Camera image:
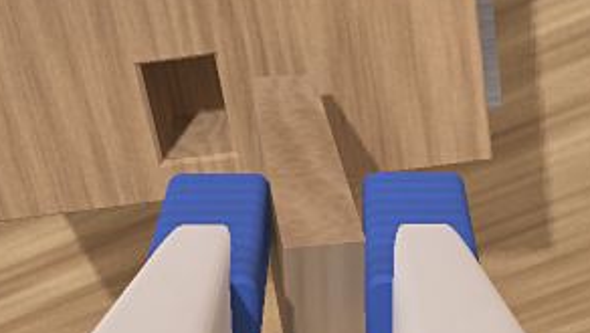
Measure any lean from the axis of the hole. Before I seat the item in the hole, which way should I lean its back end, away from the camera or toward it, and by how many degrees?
Away from the camera, by 3 degrees.

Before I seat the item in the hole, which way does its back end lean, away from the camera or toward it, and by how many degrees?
Toward the camera, by 3 degrees.

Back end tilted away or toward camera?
toward

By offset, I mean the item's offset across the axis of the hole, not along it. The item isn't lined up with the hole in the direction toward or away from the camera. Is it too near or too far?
Too near

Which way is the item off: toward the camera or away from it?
Toward the camera, 3.5 mm.

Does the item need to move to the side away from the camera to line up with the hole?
Yes

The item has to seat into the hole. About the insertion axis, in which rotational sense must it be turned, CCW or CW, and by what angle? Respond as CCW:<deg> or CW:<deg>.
CCW:8

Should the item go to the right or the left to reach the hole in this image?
The left

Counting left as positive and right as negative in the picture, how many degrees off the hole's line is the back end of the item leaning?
-8°

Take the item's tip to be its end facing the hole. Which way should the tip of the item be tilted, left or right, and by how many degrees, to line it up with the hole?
Right, 8 degrees
